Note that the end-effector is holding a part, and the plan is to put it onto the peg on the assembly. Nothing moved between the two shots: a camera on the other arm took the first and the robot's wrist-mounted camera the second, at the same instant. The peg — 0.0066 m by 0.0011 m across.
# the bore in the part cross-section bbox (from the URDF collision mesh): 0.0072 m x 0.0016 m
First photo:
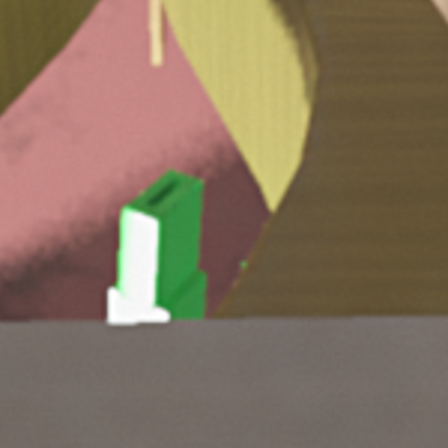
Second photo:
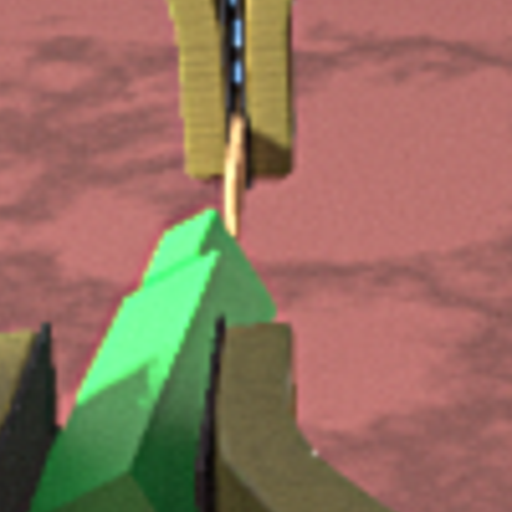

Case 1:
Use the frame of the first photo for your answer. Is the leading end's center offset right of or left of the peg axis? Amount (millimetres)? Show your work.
Leading end at [164, 192], peg at [159, 53]
Gap along the axis ≈ 20.0 mm
Pushed straight on, it lands at [159, 53]
Its miss has a component of 0.2 px right
Scale that way ≈ 7.94 px/mm
Offset = 0.2 / 7.94 = 0.0 mm
Answer: 0.0 mm
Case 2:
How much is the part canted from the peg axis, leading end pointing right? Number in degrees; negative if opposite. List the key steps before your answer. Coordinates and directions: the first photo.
Leading end at [164, 192]
10 mm back along its center line: [160, 259]
If it were straight, that would be at [166, 259]
The difference has a component of 5.8 px left
At about 7.58 px/mm, that's 5.8 / 7.58 = 0.8 mm
Its rear end leans asin(0.8 / 10) = 5° that way, so its leading end points right
Answer: 5
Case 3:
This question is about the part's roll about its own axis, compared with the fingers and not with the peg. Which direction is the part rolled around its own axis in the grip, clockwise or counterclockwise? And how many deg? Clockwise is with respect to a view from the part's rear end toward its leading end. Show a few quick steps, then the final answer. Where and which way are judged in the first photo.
Across its leading end, its midline runs from [146, 186] to [182, 199]
Square in the fingers, that would run from [143, 191] to [185, 194]
So it's rolled about 28° counterclockwise
Answer: counterclockwise, 28°
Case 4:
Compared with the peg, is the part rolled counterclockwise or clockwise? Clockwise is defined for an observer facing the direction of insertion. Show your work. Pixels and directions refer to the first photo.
Across its leading end, its midline runs from [146, 186] to [182, 199]
Matched to the peg, that would run from [143, 191] to [185, 194]
So it's rolled about 28° counterclockwise
Answer: counterclockwise
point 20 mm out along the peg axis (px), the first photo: [164, 192]
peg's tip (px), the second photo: [231, 208]
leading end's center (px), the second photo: [222, 272]
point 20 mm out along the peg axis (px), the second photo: [222, 272]
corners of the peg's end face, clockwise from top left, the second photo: [224, 176], [234, 176], [238, 240], [227, 240]
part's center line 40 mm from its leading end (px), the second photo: [154, 447]
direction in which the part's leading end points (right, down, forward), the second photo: [0.04, -0.38, 0.93]
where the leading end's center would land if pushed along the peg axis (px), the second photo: [231, 208]
